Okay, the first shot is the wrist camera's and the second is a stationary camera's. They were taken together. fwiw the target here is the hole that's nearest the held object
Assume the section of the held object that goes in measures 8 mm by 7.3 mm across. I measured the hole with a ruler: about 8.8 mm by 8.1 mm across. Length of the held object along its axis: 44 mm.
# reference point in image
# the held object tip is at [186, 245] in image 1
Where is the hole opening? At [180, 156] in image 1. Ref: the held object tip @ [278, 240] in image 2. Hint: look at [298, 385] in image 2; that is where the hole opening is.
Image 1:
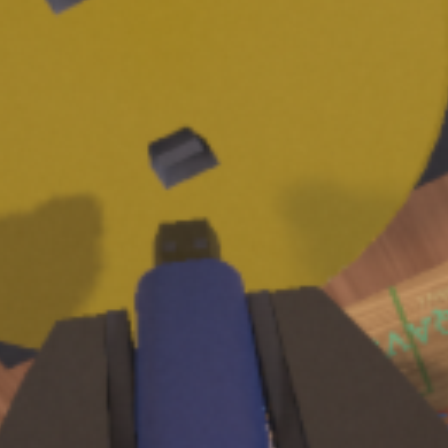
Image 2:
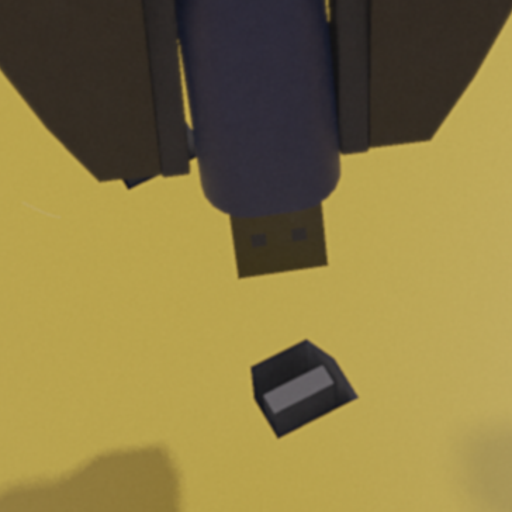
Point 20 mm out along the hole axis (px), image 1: [191, 241]
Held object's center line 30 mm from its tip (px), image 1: [200, 410]
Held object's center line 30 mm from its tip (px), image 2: [252, 29]
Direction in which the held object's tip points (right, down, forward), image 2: [0.03, 0.63, 0.77]
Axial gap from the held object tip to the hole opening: 23.6 mm
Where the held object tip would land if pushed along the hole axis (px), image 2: [287, 364]
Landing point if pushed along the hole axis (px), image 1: [173, 143]

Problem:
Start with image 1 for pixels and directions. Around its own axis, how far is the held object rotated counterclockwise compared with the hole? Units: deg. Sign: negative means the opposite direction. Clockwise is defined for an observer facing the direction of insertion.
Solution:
-21

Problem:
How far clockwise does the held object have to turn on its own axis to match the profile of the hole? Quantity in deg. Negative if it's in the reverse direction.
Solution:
-21

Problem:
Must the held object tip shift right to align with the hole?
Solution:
Yes

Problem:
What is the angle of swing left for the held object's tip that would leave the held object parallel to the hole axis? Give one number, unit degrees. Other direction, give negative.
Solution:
1

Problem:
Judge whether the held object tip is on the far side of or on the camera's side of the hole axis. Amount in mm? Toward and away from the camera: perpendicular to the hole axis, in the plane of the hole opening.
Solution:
Camera's side, 2.3 mm

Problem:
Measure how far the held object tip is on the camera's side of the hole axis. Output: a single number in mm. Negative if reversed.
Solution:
2.3

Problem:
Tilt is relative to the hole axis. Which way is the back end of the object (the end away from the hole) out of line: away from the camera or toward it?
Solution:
Toward it

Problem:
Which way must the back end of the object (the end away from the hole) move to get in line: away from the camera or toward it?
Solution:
Away from the camera

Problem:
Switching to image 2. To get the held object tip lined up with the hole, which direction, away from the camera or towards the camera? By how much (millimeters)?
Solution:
Towards, 2.3 mm

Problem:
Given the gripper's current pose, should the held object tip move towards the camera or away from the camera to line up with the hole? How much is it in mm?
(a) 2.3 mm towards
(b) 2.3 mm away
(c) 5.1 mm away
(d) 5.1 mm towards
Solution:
a

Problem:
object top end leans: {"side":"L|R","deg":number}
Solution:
{"side":"L","deg":2}
